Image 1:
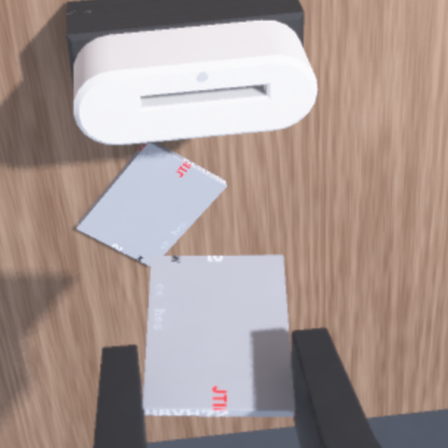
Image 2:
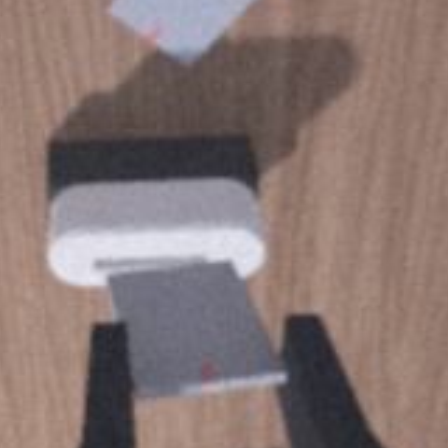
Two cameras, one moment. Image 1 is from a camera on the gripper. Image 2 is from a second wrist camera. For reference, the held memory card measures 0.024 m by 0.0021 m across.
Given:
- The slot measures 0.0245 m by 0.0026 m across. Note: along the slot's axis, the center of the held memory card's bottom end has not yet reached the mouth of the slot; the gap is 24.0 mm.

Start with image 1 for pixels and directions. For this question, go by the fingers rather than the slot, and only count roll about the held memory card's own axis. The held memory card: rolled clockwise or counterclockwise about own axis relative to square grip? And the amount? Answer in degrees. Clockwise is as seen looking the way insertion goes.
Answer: 1 deg counterclockwise
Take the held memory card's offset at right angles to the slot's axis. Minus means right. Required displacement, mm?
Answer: -3.6 mm
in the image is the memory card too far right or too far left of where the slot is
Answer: too far left
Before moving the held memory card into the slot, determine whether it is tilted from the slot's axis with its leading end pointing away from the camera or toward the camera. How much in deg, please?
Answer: 7 deg toward
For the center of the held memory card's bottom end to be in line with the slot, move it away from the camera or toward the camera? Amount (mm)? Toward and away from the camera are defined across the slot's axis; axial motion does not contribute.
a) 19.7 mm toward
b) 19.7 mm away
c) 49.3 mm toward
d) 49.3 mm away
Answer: a
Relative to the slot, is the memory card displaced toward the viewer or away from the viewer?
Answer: Away from the viewer
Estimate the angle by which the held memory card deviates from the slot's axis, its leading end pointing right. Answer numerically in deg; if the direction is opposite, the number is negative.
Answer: 8
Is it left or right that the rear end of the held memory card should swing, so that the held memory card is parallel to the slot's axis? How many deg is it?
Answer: 8 deg right
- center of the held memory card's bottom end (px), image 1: (216, 258)
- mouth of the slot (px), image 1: (203, 97)
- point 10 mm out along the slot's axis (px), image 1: (210, 125)
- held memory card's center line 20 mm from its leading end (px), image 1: (217, 349)
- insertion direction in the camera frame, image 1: [-0.03, -0.56, 0.83]
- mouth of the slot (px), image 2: (151, 263)
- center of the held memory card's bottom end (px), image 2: (168, 270)
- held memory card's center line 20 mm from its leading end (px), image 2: (194, 338)
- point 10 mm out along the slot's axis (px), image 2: (155, 295)
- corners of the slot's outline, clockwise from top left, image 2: (95, 261), (207, 256), (207, 265), (95, 270)
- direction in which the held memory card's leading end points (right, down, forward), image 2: [-0.15, -0.43, 0.89]
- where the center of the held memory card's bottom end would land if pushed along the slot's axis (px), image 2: (157, 190)
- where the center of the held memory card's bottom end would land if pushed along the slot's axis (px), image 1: (202, 181)
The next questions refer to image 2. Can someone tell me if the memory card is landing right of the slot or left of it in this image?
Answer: It's landing right of it.
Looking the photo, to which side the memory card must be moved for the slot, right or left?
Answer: Left
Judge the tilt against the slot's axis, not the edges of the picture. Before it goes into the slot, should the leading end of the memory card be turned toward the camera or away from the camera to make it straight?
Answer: toward
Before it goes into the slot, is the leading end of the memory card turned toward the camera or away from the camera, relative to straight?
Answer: away
